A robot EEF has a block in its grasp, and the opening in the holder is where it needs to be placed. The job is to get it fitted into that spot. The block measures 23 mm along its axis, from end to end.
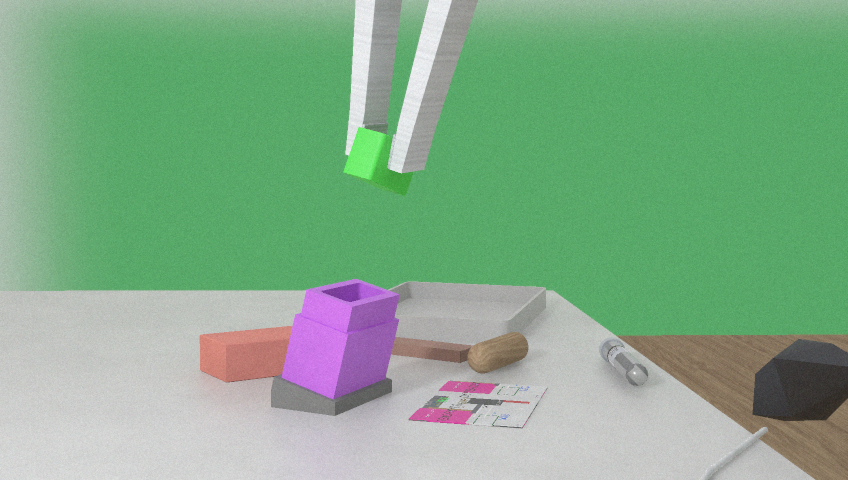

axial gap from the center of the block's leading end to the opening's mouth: 54.9 mm

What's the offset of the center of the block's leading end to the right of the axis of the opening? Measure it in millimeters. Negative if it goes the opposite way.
-1.8

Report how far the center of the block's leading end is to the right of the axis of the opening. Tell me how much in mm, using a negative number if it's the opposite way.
-1.8
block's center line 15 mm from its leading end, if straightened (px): (381, 154)
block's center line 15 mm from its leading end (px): (384, 155)

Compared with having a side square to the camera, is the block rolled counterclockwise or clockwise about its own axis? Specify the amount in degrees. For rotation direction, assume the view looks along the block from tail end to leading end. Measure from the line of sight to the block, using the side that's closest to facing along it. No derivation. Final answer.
clockwise, 32°
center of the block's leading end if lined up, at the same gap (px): (378, 185)

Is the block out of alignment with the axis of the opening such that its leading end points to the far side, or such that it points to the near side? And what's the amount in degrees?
near side, 13°
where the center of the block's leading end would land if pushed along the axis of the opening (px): (351, 290)

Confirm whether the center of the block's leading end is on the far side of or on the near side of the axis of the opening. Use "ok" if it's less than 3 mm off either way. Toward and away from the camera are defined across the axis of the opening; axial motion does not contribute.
ok
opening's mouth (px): (354, 292)

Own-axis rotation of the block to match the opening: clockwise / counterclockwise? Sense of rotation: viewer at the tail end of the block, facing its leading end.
counterclockwise

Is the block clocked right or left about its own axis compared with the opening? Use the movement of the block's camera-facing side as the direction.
left
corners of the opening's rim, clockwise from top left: (319, 291), (359, 282), (387, 292), (349, 302)

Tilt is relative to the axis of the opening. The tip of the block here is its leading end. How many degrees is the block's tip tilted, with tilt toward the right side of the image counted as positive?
-6°

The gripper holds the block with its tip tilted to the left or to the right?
The tip is tilted to the left.
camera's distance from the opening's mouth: 54.9 cm
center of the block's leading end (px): (375, 184)
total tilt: 14°
